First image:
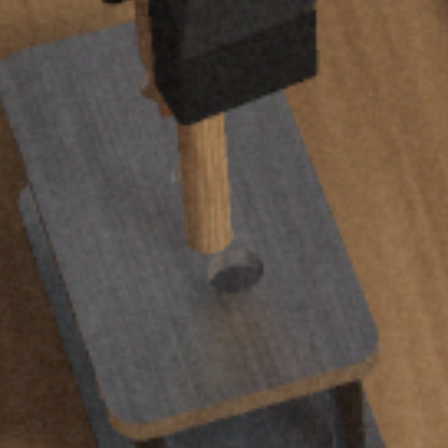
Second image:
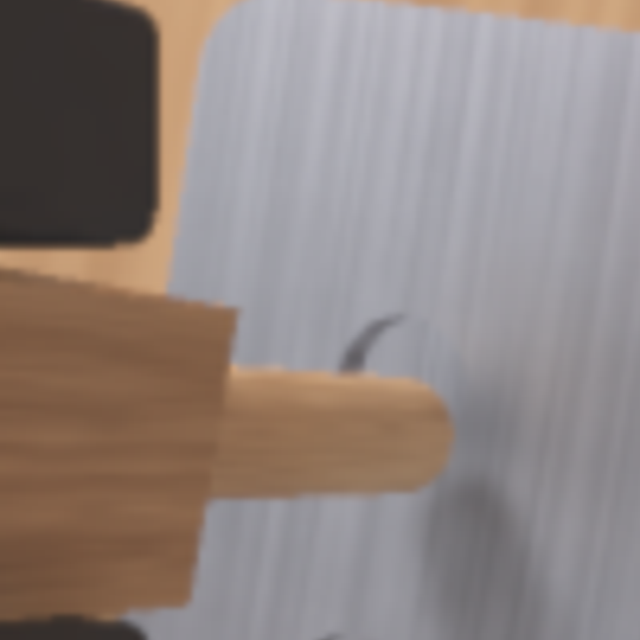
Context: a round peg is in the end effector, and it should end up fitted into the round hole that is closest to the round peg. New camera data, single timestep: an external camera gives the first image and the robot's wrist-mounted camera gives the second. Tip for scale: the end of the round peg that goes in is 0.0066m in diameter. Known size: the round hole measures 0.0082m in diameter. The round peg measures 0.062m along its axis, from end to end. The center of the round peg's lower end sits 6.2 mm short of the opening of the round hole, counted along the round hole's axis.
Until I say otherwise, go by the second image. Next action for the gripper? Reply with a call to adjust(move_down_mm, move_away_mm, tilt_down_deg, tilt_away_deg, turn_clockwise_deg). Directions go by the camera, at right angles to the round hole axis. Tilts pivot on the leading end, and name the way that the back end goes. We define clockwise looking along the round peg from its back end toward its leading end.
adjust(-3.0, 2.2, 2, -1, 0)
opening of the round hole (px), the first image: (235, 270)
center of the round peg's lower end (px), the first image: (209, 237)
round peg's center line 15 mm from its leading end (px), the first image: (204, 173)
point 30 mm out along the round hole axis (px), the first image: (219, 139)
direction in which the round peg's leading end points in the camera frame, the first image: [-0.10, 0.66, 0.75]
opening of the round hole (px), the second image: (401, 384)
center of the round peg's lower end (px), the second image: (401, 435)
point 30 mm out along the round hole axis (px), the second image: (185, 391)
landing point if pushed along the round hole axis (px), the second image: (438, 432)
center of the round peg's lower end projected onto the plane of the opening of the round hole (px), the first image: (212, 263)
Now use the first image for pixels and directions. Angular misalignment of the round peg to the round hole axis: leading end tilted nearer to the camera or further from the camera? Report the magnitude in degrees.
1° further
